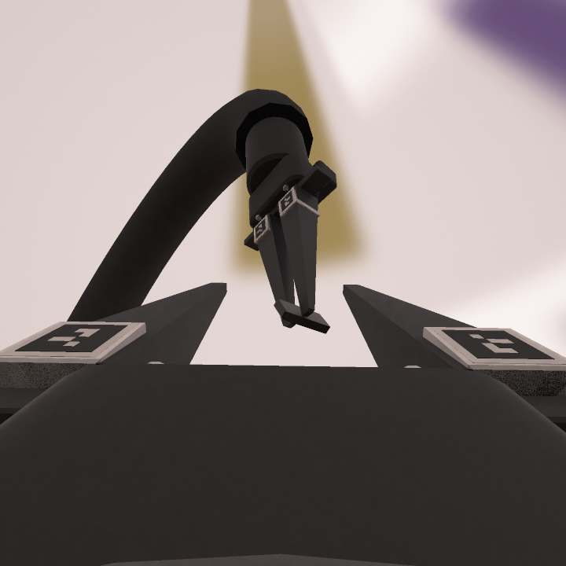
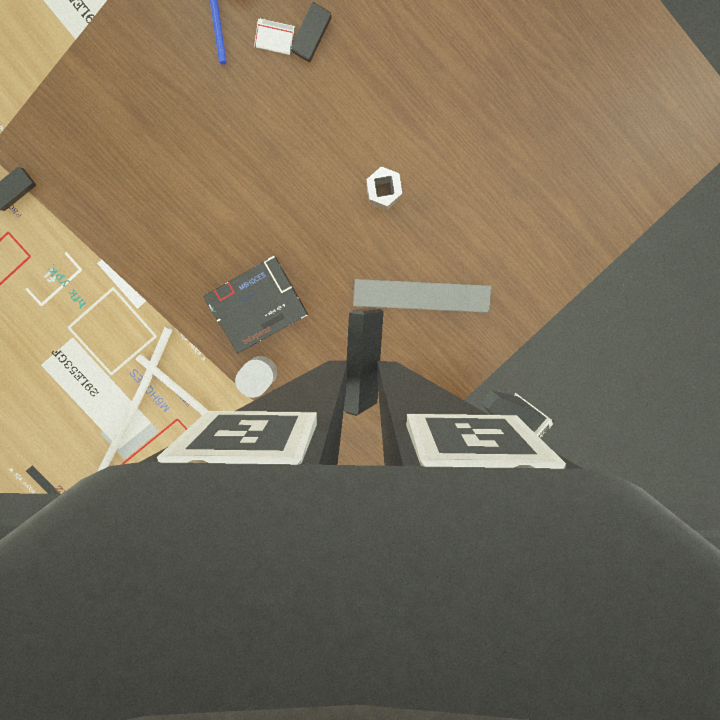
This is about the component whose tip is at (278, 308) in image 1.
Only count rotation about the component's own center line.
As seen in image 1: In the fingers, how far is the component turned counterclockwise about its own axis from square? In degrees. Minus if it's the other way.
27

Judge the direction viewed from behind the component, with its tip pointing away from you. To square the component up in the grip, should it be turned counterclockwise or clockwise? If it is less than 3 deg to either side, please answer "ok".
counterclockwise

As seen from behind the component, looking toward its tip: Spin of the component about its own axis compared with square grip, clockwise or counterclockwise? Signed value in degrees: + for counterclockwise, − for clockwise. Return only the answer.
-27

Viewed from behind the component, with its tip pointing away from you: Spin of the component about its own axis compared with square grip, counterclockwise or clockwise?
clockwise
